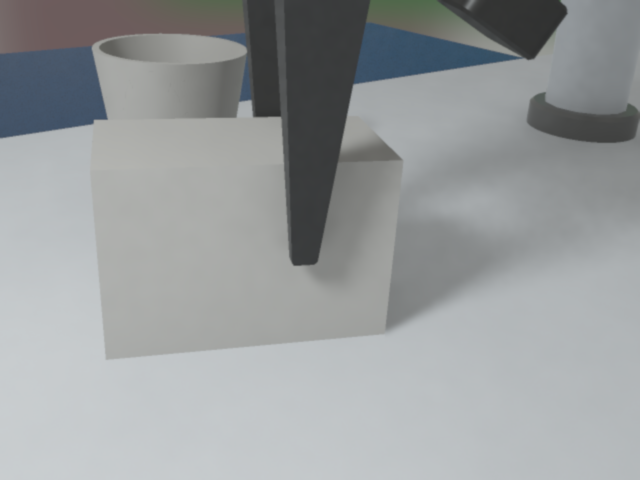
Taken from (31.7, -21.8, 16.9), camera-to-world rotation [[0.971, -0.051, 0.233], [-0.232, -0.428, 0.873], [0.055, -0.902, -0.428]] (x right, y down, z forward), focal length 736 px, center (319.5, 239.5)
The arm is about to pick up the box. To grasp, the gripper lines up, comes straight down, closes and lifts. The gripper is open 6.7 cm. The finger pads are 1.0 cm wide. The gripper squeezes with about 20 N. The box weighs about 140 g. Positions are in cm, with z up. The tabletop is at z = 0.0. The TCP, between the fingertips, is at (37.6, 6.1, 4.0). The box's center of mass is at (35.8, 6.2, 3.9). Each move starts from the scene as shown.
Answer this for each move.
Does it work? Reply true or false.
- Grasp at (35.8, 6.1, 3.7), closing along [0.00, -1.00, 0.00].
true
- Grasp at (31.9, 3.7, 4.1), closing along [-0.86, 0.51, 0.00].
false
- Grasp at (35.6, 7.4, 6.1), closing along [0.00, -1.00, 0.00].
false
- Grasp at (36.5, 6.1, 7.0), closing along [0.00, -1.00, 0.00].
true
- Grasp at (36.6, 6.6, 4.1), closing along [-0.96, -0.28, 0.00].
false
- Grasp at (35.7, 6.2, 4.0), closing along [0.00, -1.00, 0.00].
true
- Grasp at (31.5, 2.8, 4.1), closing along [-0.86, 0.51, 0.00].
false
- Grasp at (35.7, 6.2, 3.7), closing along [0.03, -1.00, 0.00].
true
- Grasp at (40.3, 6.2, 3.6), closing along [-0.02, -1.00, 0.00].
true
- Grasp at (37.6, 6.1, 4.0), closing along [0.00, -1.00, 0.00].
true
